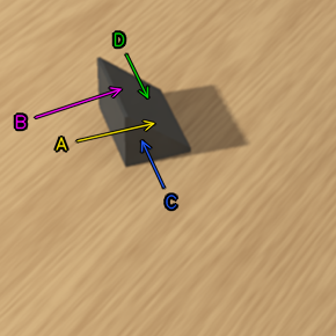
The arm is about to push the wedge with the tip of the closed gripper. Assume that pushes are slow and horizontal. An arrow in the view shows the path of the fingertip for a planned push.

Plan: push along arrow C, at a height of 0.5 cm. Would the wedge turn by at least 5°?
No
